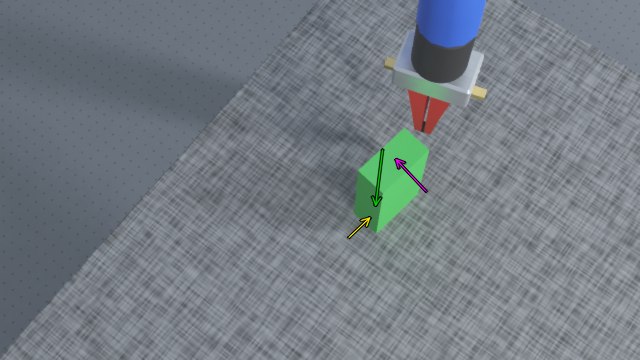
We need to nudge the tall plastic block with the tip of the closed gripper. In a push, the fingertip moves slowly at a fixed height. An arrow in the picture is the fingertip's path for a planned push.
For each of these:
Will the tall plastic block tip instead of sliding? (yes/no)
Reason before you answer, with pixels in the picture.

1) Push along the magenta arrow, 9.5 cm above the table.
Center of mass: (389, 183)
Path: (426, 191) to (396, 159)
The push is 9.5 cm up, and the edge of the base is 1.5 cm past the center of mass.
Tipping takes table friction over about 0.2, and most tables have more.
Answer: yes
